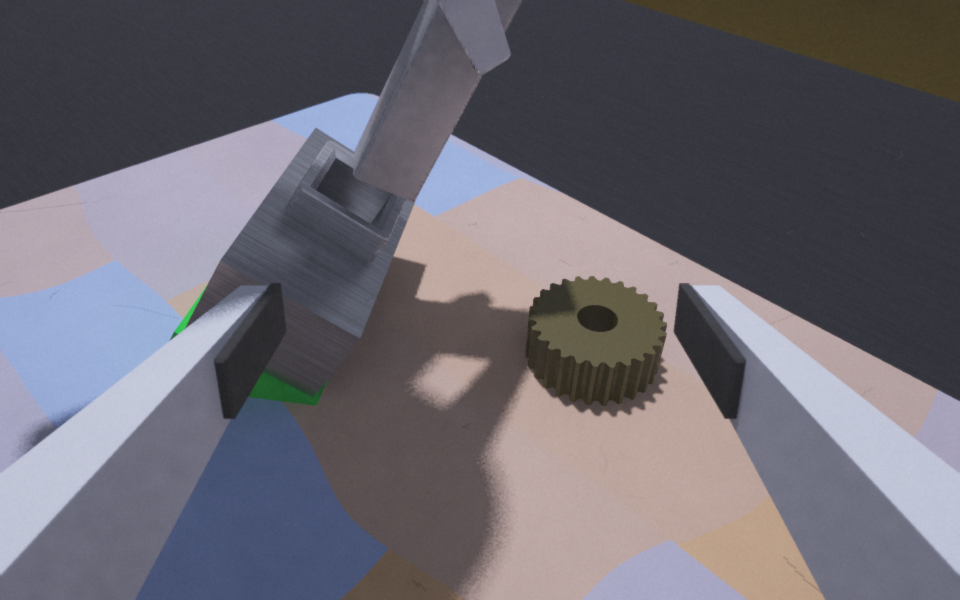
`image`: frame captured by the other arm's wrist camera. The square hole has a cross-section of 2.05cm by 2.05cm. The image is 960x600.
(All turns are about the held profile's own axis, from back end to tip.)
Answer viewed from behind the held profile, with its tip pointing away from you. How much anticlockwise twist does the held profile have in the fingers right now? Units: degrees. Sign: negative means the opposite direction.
-17
